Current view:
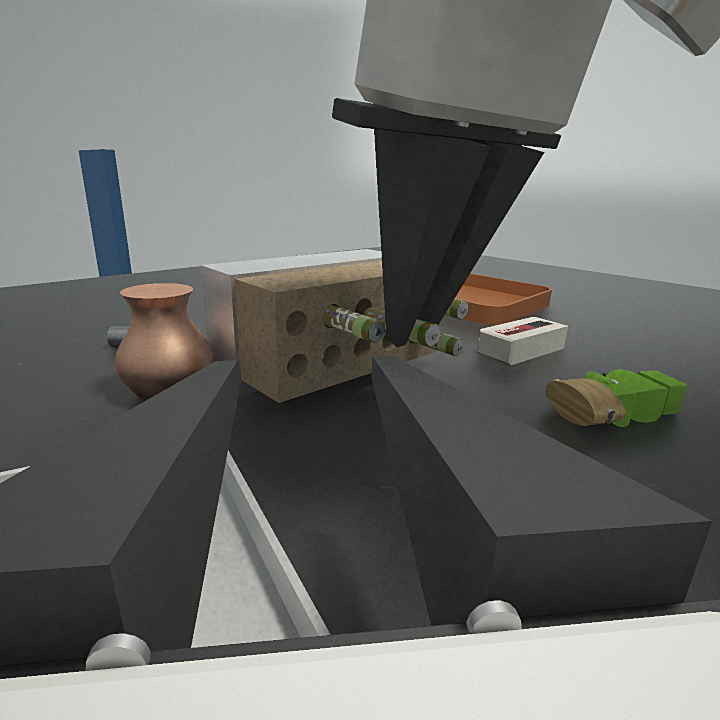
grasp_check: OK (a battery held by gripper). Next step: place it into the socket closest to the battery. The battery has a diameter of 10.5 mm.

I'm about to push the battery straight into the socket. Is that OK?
Not yet. Tilt the battery's back end 4° away from the viewer, pivoting on its tip. Shift the battery 2.8 mm toward the top of the picture and 1.8 mm away from the viewer. Then slide it straight in.
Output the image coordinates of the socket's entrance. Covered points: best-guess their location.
(363,309)
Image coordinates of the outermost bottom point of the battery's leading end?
(367,326)
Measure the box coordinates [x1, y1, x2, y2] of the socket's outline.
[355, 298, 372, 320]
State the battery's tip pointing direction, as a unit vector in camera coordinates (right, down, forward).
[-0.63, -0.25, 0.74]
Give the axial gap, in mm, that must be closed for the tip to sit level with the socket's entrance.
7.7 mm
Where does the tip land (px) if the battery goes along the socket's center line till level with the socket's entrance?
(359,314)
